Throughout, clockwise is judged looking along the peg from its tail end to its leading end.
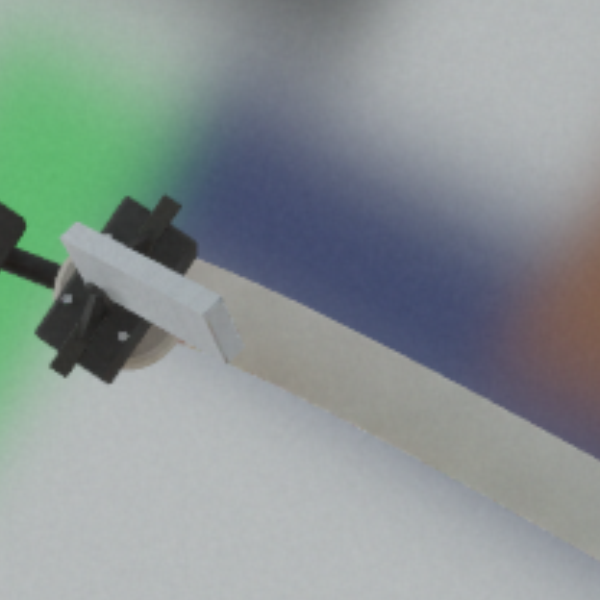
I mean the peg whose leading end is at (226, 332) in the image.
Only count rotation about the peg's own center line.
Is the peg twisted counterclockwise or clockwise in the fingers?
counterclockwise
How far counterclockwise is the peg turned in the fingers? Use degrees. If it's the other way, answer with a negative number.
18
